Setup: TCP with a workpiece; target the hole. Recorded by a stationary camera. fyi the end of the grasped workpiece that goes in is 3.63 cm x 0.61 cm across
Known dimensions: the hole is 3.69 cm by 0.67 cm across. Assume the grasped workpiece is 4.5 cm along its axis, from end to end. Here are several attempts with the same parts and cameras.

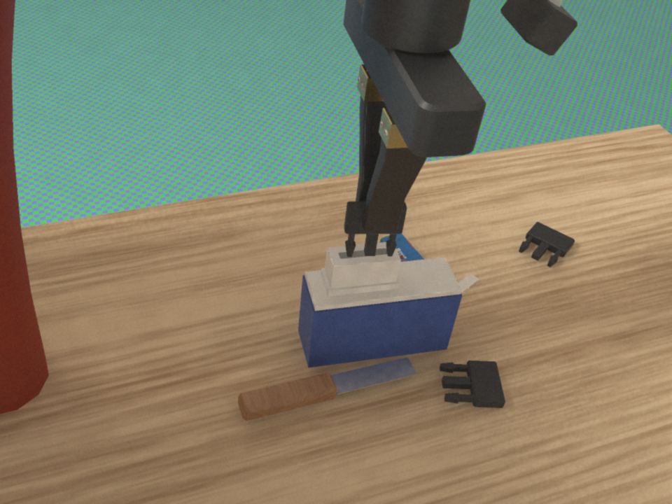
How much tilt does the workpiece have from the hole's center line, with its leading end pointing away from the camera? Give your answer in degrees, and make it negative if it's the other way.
0
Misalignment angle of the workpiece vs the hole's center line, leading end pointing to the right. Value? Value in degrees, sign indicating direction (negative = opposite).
0
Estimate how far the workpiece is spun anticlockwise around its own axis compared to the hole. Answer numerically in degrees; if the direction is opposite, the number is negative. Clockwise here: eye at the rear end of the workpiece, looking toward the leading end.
-7
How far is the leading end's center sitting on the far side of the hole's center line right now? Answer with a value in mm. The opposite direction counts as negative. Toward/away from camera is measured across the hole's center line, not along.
-7.3
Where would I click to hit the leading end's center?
[369, 253]
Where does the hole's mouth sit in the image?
[363, 253]
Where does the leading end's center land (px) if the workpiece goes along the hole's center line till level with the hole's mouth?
[368, 261]
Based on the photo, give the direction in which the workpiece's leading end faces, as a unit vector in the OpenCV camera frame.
[-0.08, 0.73, 0.67]

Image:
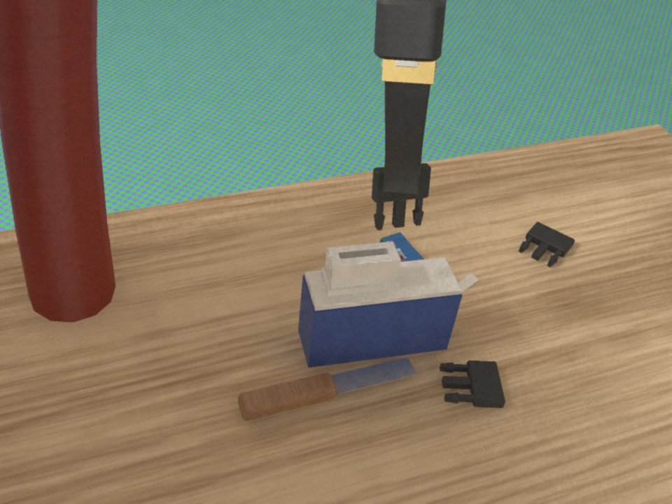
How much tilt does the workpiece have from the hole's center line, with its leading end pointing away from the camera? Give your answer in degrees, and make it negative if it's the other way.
-13
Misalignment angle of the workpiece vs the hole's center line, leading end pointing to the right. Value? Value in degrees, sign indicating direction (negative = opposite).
5
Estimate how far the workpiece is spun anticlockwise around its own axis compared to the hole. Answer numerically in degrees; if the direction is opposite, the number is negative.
2
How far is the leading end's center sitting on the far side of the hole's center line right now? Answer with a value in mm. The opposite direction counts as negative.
8.6
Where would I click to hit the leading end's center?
[398, 226]
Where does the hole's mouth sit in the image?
[363, 253]
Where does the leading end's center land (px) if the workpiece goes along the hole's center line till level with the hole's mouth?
[393, 250]
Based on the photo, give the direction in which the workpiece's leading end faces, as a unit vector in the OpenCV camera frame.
[-0.02, 0.87, 0.49]

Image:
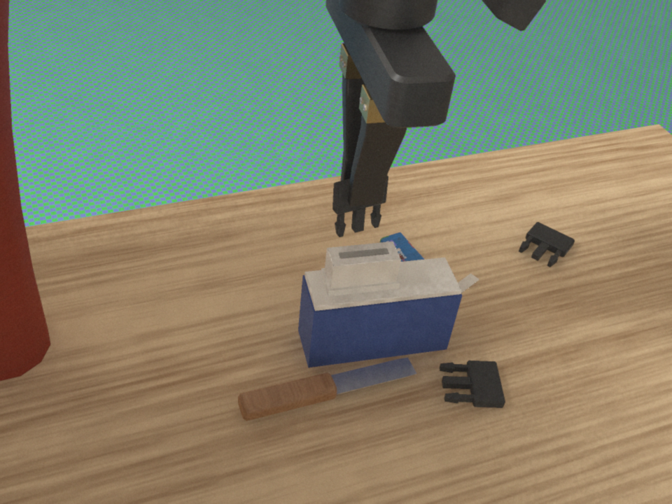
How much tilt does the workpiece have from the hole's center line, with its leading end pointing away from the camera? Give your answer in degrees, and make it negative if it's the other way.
-3
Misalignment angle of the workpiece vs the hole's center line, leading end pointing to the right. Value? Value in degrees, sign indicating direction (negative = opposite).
3
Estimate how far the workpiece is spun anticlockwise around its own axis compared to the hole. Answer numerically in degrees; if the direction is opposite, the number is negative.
12
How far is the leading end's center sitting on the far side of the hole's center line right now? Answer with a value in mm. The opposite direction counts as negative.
18.0
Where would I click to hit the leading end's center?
[357, 230]
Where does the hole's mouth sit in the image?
[363, 253]
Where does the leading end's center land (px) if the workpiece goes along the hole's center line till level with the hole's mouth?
[356, 235]
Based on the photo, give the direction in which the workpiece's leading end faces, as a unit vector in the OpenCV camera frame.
[-0.04, 0.77, 0.64]

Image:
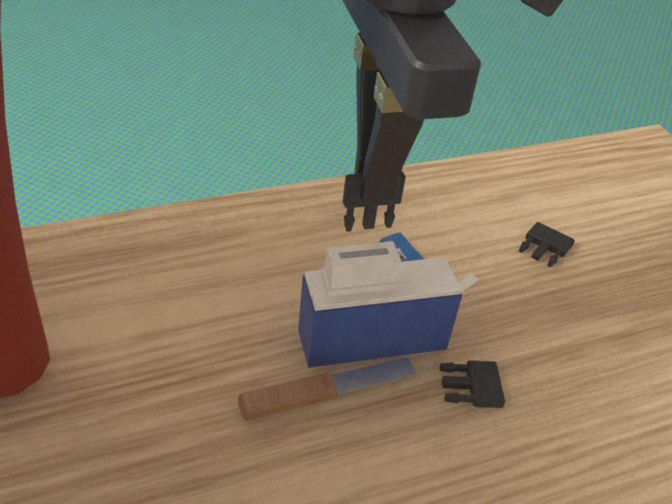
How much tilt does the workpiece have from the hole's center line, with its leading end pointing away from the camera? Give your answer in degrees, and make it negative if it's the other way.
0
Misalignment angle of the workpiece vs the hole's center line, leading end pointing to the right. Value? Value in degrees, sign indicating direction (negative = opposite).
0
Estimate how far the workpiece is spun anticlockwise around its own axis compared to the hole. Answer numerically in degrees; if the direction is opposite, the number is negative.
0
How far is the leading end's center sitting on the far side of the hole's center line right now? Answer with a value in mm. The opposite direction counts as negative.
0.0
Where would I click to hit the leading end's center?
[367, 226]
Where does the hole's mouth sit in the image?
[363, 253]
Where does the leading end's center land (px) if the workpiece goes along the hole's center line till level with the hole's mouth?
[363, 253]
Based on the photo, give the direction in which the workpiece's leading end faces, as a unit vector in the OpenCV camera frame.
[-0.08, 0.73, 0.67]

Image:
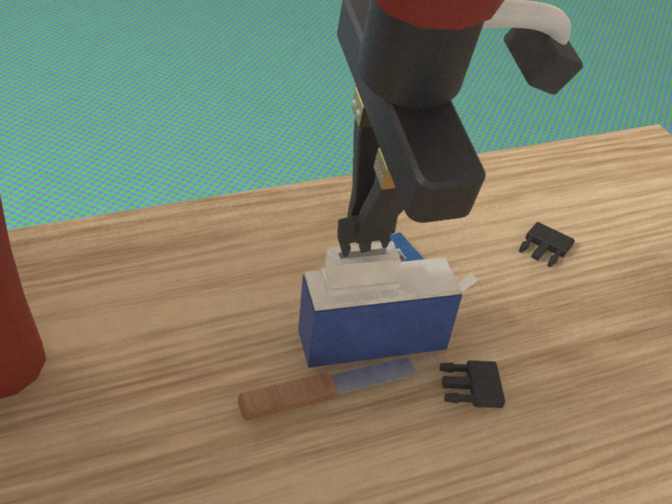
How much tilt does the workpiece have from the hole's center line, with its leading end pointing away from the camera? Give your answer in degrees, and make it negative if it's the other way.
21
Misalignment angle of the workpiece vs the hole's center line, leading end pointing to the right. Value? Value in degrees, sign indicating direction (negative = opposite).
1
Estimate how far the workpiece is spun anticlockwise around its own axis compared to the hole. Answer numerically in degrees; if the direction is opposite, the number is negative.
2
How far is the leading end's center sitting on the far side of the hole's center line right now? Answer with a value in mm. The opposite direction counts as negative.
0.1
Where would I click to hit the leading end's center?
[364, 248]
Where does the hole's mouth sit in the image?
[363, 253]
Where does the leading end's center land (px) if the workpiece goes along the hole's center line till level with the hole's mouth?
[363, 253]
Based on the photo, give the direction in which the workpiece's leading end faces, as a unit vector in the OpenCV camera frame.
[-0.01, 0.45, 0.89]

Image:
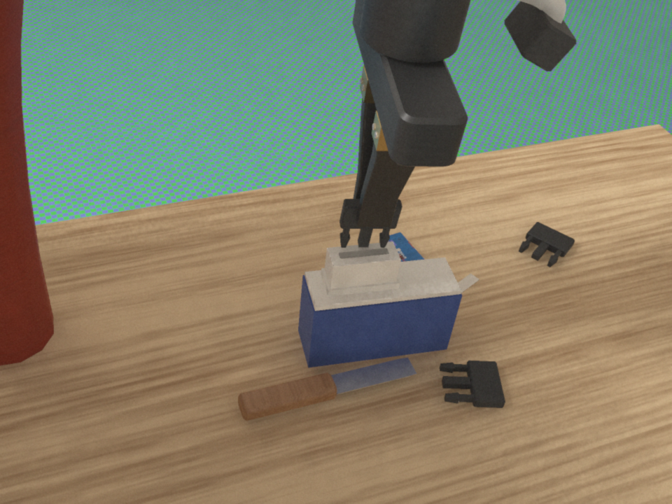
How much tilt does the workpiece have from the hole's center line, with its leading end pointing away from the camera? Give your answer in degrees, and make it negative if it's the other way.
8
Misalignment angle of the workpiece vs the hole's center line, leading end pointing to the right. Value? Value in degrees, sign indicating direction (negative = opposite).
-4
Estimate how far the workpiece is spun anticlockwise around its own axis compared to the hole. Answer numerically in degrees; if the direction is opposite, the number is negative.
-6
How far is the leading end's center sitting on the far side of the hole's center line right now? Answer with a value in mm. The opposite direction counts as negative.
7.0
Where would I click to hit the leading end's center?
[362, 244]
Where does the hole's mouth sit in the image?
[363, 253]
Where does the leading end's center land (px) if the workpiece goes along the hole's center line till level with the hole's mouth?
[362, 246]
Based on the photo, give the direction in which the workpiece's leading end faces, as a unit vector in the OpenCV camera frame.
[-0.13, 0.63, 0.77]
